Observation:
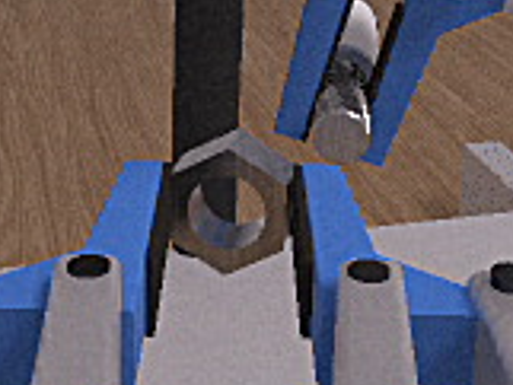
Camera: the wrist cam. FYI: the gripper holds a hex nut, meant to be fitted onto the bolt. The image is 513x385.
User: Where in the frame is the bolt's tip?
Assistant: [340, 138]

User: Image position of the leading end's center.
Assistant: [237, 189]

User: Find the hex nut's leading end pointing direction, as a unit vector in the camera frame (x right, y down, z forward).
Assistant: [0.14, -0.21, 0.97]

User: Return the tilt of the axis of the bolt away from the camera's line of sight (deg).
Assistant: 17

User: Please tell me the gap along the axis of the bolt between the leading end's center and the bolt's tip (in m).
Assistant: 0.0292

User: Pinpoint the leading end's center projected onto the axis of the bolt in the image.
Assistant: [338, 200]

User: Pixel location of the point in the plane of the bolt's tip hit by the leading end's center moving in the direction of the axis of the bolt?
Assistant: [256, 128]
